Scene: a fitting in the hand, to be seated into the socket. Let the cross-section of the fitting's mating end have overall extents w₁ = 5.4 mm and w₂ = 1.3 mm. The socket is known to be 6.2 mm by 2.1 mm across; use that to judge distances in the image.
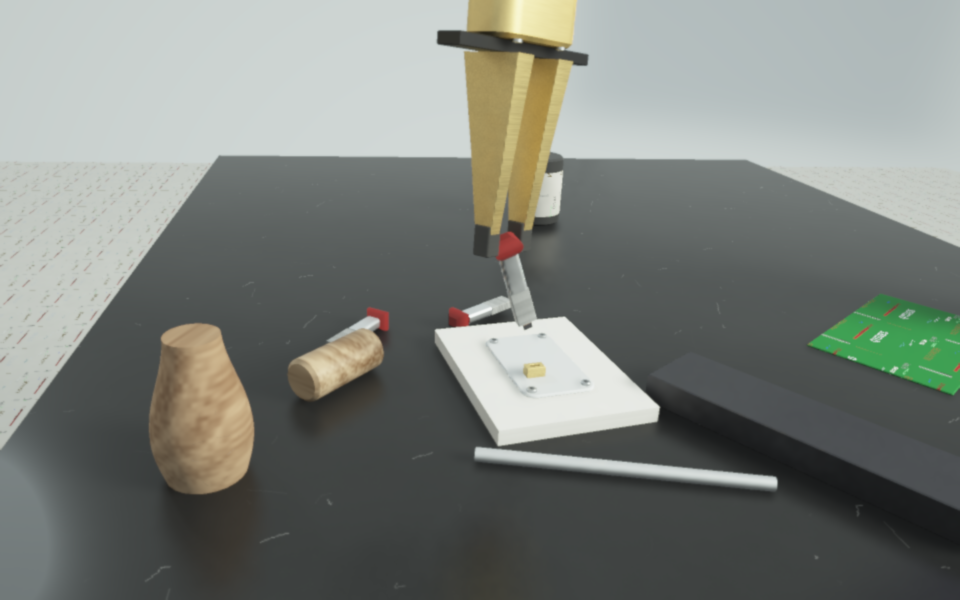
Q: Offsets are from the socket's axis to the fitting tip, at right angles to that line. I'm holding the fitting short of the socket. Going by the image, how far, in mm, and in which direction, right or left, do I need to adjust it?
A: 5 mm, right
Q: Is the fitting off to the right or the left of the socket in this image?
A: The left
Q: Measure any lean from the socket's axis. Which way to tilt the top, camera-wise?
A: Away from the camera.
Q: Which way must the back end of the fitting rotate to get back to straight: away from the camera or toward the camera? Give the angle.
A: Away from the camera, 13°
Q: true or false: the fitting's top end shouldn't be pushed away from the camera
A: false
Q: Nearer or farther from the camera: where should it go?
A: farther
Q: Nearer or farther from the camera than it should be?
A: nearer
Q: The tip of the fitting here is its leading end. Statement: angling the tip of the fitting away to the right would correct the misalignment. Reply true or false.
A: false
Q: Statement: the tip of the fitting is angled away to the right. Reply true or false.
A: true
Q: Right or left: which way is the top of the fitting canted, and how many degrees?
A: Left, 16 degrees
